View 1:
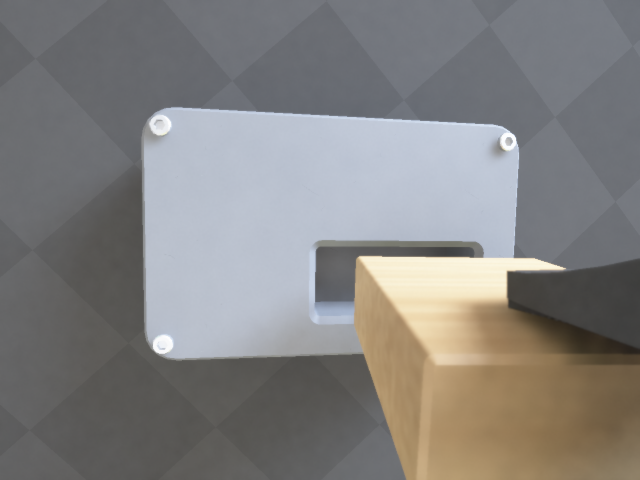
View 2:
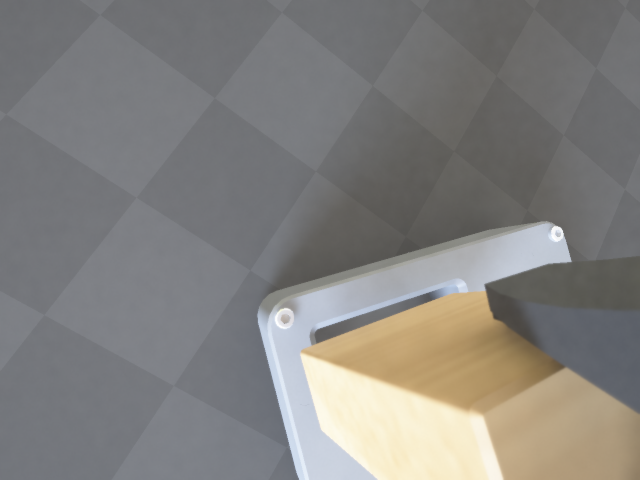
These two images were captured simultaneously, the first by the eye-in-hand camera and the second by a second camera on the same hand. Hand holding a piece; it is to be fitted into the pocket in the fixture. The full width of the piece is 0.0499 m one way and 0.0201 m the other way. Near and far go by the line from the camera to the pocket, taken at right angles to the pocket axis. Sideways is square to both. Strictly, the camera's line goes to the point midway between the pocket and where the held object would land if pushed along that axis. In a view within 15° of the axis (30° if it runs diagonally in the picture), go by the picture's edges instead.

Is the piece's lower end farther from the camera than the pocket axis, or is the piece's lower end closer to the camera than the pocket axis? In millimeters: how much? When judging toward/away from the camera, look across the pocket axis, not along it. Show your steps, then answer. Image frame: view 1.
View 1: leading end at [443, 292], pocket at [398, 282]
View 2: leading end at [393, 354], pocket at [401, 339]
Let g be the gap along the axis, d the offset away from view 1's camera, and s the offset downward in view 1
s ≈ -3.0 mm
In view 1 it looks 12.1 mm out along the axis: 0.38 g + 0.92 d + 0.03 s = 12.1
In view 2 it looks -0.7 mm out along the axis: 0.5 g - 0.85 d - 0.16 s = -0.7
Solving: g = 11.8 mm, d = 8.4 mm
Answer: farther, 8.4 mm

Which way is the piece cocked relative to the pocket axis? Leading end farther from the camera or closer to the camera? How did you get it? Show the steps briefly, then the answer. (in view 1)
Leading end at [443, 292]
50 mm back along its center line: [577, 395]
If it were straight, that would be at [612, 367]
The difference has a component of 16.2 px closer to the camera
At about 6.12 px/mm, that's 16.2 / 6.12 = 2.6 mm
Its tail end leans asin(2.6 / 50) = 3° that way, so its leading end points farther from the camera
Answer: farther

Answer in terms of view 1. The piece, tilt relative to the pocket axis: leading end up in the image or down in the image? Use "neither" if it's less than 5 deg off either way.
up

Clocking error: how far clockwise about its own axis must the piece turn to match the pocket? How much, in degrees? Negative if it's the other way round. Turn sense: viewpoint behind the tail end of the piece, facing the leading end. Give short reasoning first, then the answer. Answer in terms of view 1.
Across its leading end, its midline runs from [441, 323] to [446, 259]
Matched to the pocket, that would run from [441, 323] to [446, 259]
So it's rolled about 0°
Answer: 0

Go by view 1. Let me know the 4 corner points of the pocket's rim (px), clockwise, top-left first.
[316, 246], [478, 247], [475, 314], [315, 318]

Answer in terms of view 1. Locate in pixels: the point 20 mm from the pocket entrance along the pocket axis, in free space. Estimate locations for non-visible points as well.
[426, 296]

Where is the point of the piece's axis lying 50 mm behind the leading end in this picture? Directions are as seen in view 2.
[580, 393]

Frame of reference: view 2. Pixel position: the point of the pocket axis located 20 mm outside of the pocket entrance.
[439, 353]

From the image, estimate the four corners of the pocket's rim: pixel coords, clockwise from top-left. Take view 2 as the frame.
[314, 331], [460, 283], [477, 346], [333, 404]

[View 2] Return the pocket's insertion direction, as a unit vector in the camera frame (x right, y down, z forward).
[-0.27, 0.08, 0.96]

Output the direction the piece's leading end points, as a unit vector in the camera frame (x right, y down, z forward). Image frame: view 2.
[-0.34, 0.19, 0.92]

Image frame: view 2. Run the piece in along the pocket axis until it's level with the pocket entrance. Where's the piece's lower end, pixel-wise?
[375, 346]

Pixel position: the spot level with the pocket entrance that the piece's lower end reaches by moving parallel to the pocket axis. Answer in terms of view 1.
[425, 284]

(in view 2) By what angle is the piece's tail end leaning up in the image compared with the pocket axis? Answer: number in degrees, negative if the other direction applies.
7

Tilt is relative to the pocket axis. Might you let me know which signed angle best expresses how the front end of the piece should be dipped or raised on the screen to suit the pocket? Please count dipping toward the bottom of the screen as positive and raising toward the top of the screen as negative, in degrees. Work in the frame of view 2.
-7°
